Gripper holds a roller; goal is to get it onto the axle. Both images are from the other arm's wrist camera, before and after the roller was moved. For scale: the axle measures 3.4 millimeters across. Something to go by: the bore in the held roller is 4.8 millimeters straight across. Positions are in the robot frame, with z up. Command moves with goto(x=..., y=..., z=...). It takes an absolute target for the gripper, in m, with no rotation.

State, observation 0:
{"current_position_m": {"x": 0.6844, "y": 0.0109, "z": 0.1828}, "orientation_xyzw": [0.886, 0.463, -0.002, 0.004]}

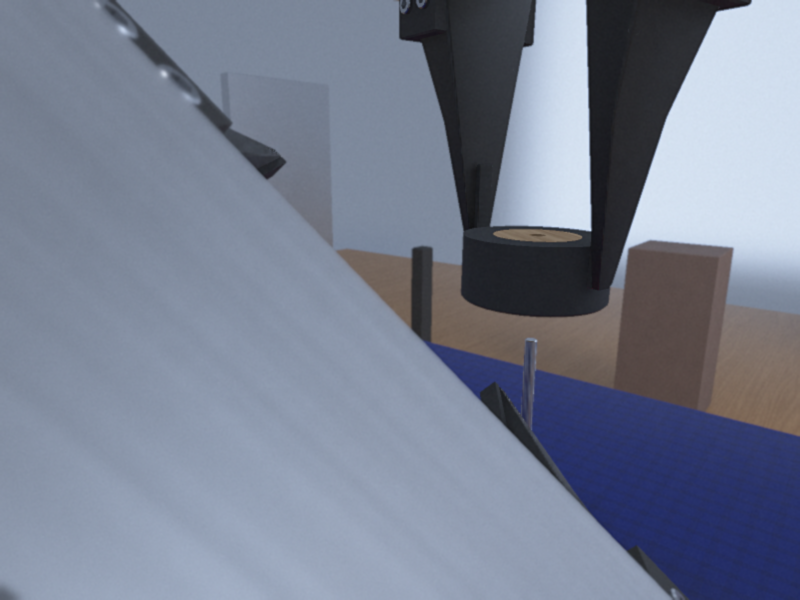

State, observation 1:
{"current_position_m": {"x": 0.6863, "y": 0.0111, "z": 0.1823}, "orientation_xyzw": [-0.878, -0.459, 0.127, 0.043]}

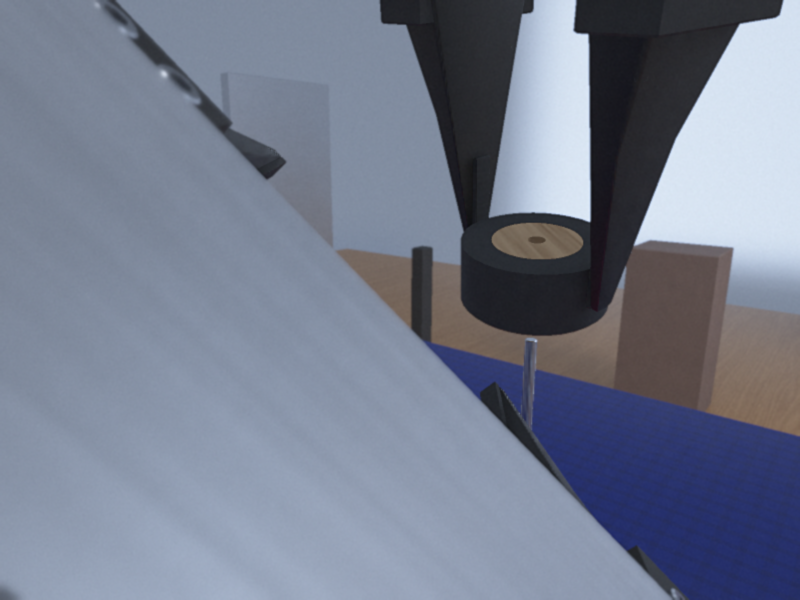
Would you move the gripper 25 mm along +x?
goto(x=0.7113, y=0.0111, z=0.1823)

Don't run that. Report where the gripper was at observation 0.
{"x": 0.6844, "y": 0.0109, "z": 0.1828}
